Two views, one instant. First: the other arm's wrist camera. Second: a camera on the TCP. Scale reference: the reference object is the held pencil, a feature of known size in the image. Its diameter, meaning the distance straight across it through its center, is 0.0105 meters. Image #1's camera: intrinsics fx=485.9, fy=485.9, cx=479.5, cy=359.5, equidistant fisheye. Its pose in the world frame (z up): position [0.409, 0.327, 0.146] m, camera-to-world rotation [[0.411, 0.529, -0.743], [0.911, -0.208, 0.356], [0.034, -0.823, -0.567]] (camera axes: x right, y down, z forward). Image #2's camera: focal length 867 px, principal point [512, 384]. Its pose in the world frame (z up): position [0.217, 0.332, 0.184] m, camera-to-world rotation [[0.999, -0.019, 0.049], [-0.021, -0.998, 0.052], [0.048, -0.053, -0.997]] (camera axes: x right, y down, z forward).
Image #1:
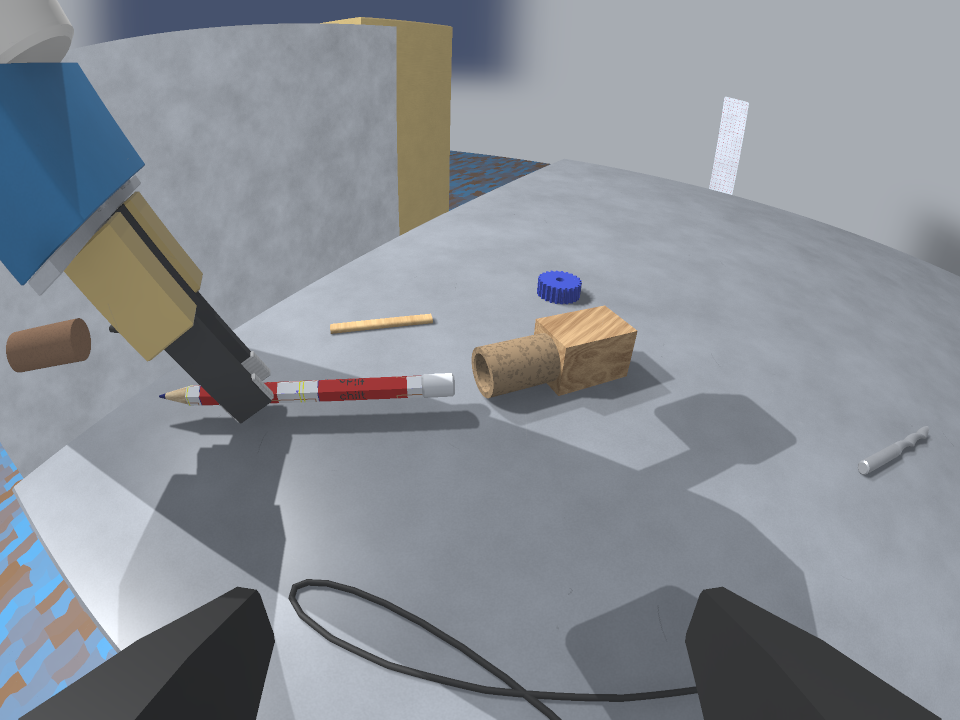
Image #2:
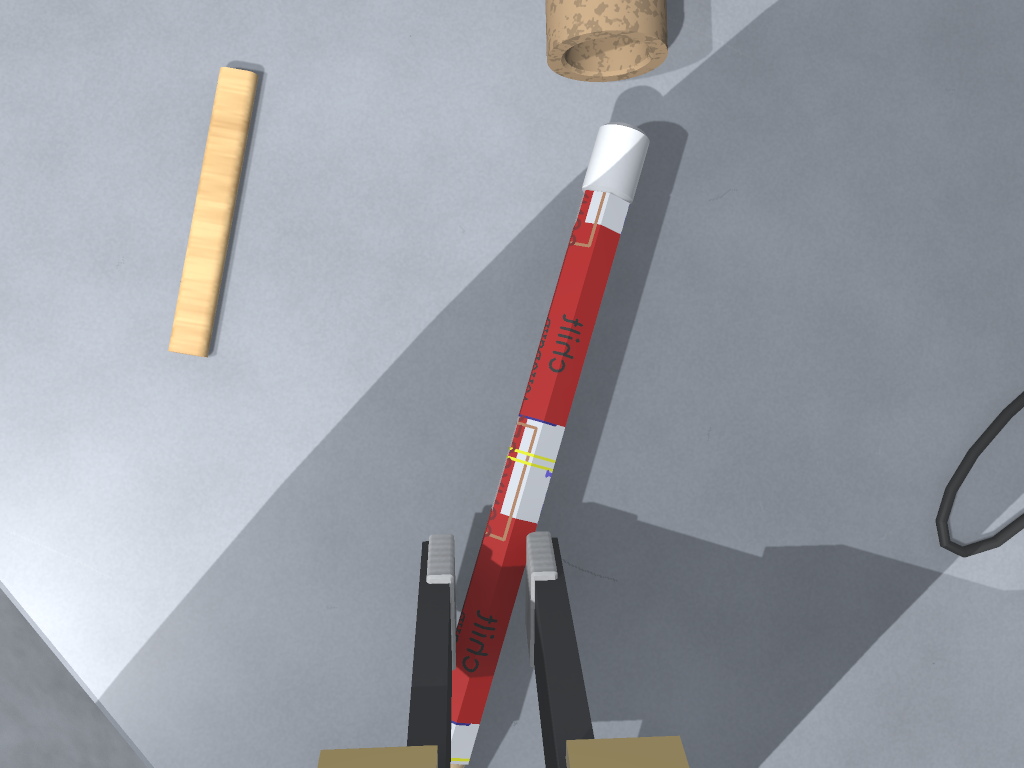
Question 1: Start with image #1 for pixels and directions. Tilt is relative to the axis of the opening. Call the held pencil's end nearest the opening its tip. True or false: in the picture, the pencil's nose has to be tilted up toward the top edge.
True
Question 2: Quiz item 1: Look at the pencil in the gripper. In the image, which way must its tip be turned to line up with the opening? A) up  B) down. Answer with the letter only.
A
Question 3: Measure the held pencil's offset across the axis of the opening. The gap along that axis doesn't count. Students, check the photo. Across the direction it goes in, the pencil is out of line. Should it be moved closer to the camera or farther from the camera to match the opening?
Farther
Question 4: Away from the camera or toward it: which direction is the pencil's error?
Toward the camera.
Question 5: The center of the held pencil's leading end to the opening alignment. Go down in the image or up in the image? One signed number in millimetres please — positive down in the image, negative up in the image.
-2.3
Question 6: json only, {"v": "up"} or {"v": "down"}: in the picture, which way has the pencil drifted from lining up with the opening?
{"v": "down"}
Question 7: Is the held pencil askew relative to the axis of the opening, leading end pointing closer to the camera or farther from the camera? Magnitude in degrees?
14° closer
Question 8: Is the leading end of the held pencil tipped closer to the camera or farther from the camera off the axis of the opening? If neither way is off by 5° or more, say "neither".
Closer
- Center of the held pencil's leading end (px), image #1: [454, 384]
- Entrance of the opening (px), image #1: [482, 372]
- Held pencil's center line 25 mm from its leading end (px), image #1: [398, 387]
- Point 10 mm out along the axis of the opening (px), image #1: [462, 377]
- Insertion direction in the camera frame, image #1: [0.91, -0.21, 0.36]
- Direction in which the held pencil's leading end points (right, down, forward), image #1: [0.99, -0.05, 0.11]
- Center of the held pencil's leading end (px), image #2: [625, 131]
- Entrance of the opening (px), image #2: [606, 57]
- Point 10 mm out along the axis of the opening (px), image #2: [608, 106]
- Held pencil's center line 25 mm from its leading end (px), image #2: [591, 249]
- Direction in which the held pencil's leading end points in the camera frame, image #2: [0.28, -0.96, 0.06]
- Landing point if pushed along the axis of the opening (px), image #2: [623, 58]
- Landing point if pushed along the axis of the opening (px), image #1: [485, 377]
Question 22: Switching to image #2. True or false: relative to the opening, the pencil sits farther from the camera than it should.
True
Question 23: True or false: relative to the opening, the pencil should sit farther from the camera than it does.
False
